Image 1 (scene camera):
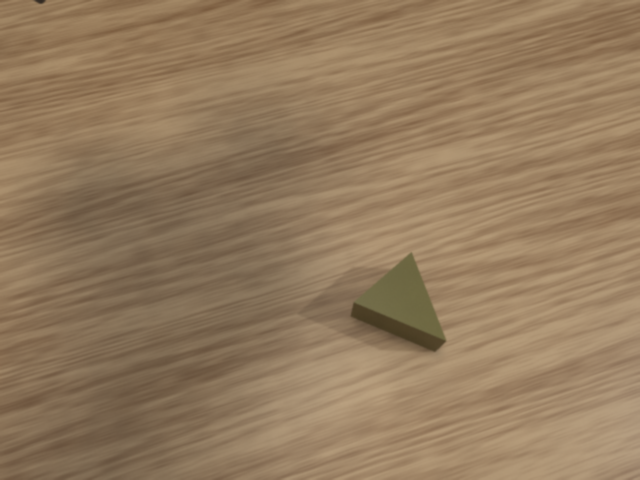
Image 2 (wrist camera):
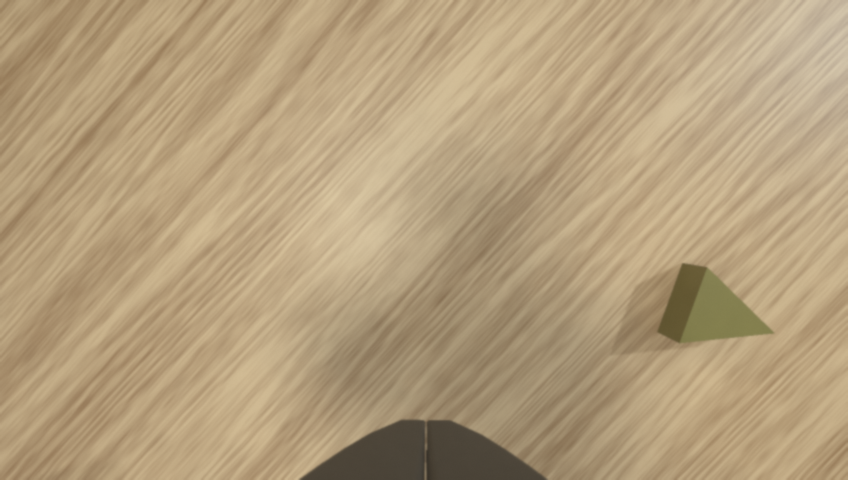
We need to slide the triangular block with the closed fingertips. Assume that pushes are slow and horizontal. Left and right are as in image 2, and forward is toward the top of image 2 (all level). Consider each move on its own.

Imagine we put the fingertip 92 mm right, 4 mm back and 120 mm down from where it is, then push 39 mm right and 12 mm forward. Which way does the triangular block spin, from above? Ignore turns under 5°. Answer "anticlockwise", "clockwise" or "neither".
anticlockwise

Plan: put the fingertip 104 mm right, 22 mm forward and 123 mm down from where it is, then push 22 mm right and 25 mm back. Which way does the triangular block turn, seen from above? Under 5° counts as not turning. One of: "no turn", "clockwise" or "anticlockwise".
anticlockwise

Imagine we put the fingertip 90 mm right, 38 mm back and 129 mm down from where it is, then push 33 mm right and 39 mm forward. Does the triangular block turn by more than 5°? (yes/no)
yes

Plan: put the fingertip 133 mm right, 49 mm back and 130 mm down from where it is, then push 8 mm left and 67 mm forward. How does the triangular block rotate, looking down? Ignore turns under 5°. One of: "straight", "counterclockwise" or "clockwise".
clockwise

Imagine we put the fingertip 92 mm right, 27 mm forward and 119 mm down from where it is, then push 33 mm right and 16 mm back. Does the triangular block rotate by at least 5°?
No

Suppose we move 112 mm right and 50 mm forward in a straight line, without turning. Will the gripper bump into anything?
No
